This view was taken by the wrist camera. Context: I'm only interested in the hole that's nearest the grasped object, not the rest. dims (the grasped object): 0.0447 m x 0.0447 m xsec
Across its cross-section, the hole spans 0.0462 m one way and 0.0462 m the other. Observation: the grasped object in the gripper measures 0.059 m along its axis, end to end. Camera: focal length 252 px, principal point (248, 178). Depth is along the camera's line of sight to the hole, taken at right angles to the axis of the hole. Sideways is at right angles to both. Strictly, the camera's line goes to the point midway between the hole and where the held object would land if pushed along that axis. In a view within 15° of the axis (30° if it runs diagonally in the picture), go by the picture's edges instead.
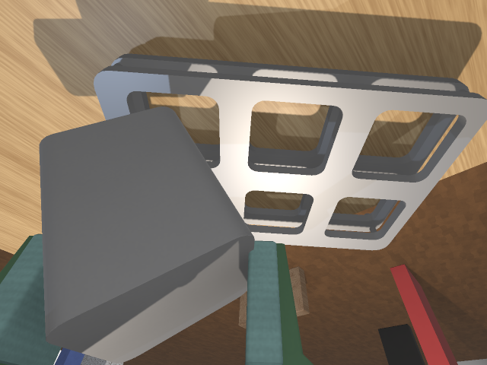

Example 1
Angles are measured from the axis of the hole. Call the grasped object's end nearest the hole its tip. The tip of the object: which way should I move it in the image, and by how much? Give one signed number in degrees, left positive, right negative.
-29.5°
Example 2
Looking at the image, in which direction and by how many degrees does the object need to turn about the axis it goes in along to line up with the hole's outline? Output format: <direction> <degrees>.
clockwise 3.3
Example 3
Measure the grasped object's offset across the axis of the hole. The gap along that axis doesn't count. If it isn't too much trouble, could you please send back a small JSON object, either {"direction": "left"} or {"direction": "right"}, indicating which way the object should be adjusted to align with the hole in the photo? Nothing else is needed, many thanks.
{"direction": "right"}
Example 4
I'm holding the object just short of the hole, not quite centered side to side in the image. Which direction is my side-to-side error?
Leftward.
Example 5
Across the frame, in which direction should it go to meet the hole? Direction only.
right
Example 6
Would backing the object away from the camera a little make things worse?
No
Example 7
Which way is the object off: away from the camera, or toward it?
toward
